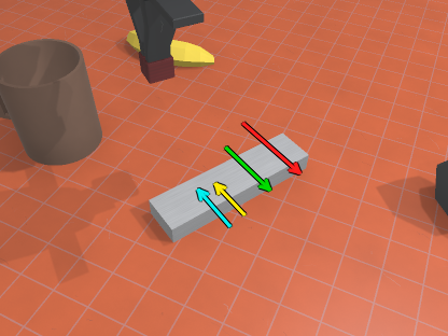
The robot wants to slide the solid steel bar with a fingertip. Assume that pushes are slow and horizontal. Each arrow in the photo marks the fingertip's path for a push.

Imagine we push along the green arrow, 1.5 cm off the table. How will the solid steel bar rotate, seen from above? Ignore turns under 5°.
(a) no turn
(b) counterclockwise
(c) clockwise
c
